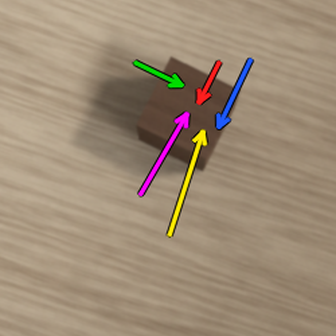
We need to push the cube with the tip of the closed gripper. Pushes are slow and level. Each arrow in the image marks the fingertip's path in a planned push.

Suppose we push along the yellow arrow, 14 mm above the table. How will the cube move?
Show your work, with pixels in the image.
The push goes from [169, 234] to [202, 131].
In the image, it goes mostly up.
The center of mass is at [187, 116].
The push's line passes right of the center of mass.
Pushing up, right of the center of mass, turns it counterclockwise.
Answer: It slides, and turns counterclockwise by about 40° (seen from above).
